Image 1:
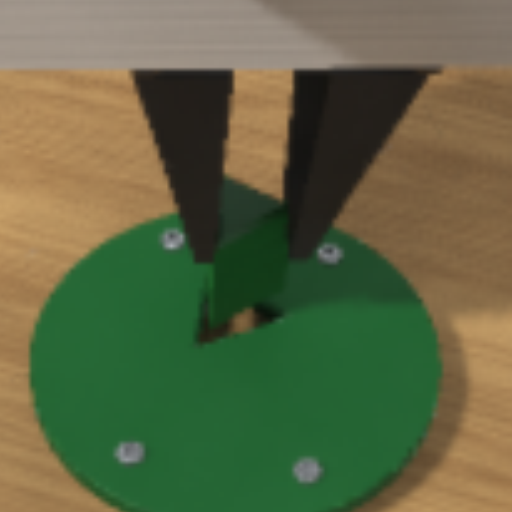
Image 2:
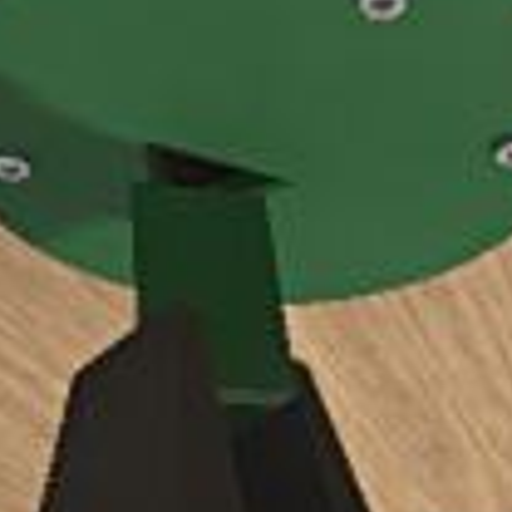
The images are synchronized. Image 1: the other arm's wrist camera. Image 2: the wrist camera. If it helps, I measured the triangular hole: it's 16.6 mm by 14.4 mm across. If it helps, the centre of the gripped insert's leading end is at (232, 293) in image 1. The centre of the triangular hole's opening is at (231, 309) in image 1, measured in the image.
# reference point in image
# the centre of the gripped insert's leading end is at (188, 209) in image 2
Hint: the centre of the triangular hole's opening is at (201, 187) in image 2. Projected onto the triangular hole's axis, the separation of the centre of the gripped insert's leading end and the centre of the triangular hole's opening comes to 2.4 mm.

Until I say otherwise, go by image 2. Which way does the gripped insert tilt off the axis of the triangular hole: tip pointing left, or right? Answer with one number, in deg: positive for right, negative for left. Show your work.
Tip at (188, 209)
10 mm back along its center line: (195, 277)
If it were straight, that would be at (185, 286)
The difference has a component of 10.0 px right
At about 9.24 px/mm, that's 10.0 / 9.24 = 1.1 mm
Its back end leans asin(1.1 / 10) = 6° that way, so its tip points left
=> -6

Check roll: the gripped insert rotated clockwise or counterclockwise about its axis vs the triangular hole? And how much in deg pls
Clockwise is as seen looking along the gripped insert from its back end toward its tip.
counterclockwise, 10°

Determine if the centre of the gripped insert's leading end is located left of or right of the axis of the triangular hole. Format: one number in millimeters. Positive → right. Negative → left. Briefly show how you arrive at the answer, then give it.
Tip at (188, 209), triangular hole at (201, 187)
Gap along the axis ≈ 2.4 mm
Pushed straight in, it lands at (189, 191)
Its miss has a component of 11.5 px left
Scale that way ≈ 8.69 px/mm
Offset = 11.5 / 8.69 = 1.3 mm
=> -1.3

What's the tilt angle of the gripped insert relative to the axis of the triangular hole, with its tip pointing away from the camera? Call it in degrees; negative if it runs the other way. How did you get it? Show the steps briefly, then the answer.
If it were straight, the gripped insert would be seen about 57° from end-on
It's seen about 48° from end-on
Its back end leans 57 - 48 = 9° towards the camera, so its tip points away from the camera
=> 9
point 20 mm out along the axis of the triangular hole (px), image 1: (232, 230)
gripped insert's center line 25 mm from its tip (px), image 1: (240, 214)
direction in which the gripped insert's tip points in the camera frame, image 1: [-0.07, 0.50, 0.86]
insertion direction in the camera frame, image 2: [0.04, -0.78, 0.62]
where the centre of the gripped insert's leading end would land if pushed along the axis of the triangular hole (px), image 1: (232, 302)

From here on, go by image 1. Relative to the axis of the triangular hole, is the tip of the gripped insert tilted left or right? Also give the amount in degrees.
left, 2°

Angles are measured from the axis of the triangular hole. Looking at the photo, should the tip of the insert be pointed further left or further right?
It should be pointed further right.

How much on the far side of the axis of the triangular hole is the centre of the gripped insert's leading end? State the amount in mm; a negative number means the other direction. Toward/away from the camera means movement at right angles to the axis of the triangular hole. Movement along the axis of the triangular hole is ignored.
1.6
